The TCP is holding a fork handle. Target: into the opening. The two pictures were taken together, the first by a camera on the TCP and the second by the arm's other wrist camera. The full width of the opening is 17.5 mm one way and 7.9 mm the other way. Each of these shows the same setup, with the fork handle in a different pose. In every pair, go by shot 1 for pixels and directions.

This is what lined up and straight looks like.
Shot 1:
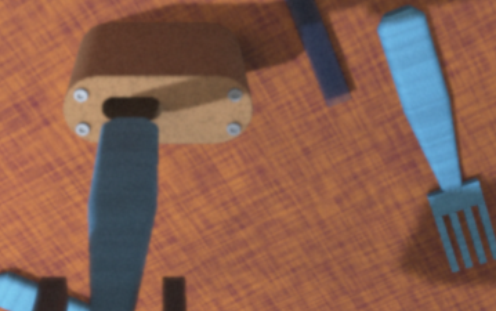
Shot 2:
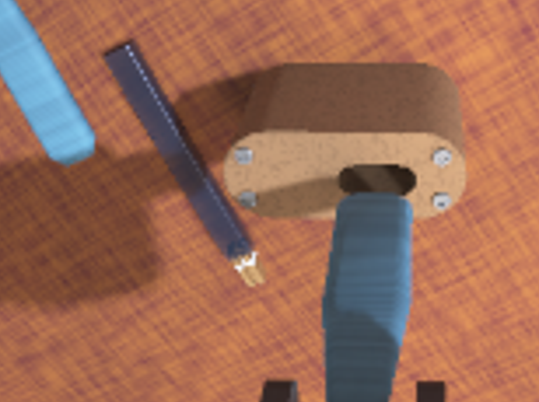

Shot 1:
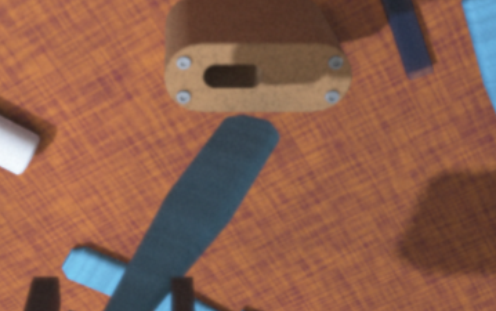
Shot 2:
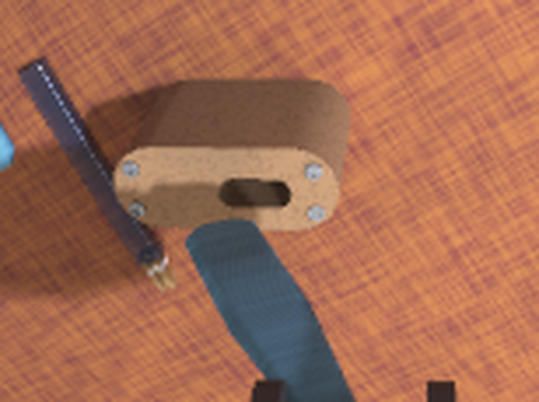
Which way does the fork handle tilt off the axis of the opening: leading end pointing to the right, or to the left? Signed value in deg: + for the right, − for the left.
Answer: 27
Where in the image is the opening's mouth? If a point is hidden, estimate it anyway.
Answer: (232, 76)
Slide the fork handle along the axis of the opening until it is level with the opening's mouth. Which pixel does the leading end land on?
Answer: (247, 86)
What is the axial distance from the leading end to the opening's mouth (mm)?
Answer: 21.0 mm

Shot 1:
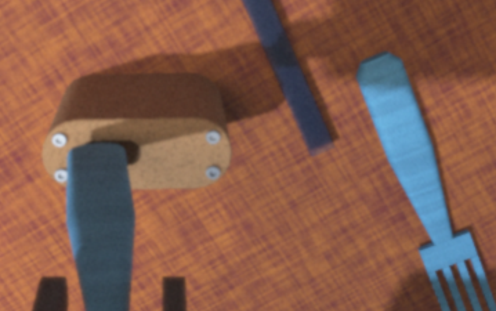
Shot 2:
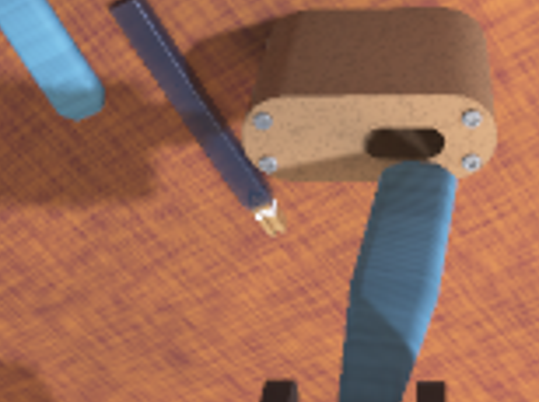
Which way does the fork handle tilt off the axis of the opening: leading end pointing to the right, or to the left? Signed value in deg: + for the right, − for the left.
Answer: -7
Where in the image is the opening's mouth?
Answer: (110, 153)
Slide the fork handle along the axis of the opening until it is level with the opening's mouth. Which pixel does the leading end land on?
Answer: (97, 142)
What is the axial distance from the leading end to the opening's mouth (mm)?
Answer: 4.7 mm
